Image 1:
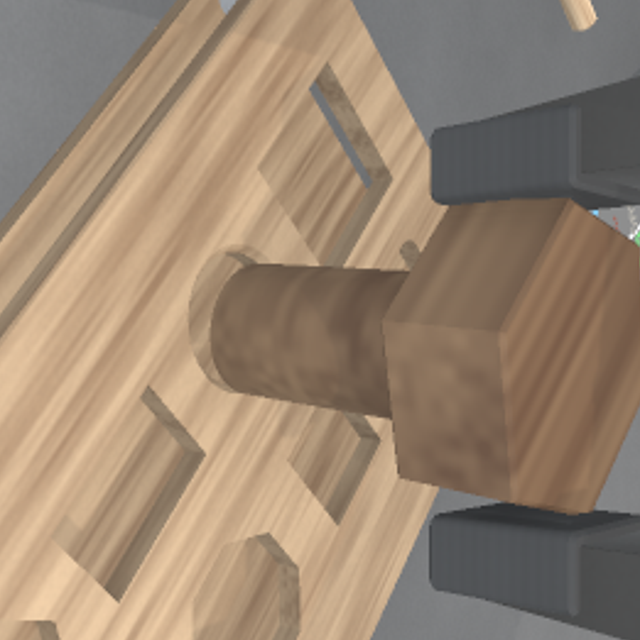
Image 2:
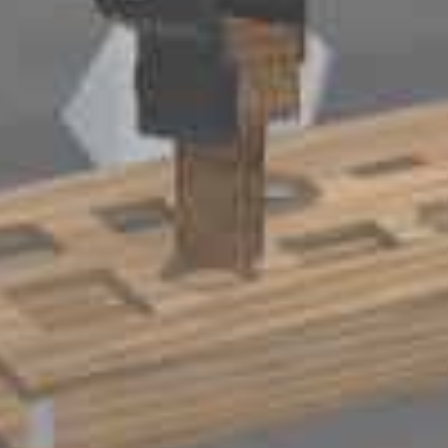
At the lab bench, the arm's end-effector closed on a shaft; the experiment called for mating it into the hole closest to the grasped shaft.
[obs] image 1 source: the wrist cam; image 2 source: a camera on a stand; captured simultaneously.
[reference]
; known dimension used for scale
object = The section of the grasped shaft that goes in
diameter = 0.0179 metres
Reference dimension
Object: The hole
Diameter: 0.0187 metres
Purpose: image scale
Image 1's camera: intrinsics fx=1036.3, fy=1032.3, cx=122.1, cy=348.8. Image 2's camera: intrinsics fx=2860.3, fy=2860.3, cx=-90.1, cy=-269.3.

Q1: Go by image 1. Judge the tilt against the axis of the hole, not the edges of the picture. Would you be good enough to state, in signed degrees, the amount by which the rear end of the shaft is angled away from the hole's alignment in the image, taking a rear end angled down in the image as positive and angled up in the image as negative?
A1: +4.8°
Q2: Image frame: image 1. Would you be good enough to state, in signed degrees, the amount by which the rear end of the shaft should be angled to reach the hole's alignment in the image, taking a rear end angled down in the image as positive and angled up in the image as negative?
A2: -4.8°
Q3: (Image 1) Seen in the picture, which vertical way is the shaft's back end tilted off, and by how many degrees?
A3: Down, 4.8°
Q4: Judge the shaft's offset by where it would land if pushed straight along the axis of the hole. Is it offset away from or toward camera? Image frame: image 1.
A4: Toward
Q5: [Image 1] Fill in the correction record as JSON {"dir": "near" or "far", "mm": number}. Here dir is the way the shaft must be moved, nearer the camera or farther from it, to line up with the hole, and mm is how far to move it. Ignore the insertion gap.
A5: {"dir": "far", "mm": 1.2}
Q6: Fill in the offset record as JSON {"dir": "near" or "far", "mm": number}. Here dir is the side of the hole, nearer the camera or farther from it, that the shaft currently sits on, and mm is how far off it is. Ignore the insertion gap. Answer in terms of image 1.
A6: {"dir": "near", "mm": 1.2}
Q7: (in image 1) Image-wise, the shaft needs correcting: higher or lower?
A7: Higher
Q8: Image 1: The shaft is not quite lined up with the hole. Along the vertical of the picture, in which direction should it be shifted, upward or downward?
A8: Upward
